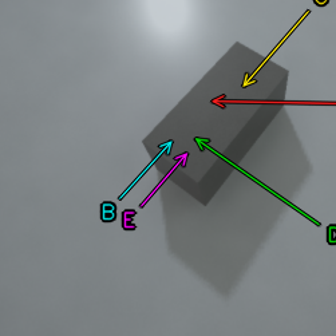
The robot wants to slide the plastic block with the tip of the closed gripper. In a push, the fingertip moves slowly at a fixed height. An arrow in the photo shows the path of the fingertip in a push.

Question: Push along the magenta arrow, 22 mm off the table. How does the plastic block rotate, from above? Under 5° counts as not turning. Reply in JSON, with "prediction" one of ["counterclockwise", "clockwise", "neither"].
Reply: {"prediction": "neither"}
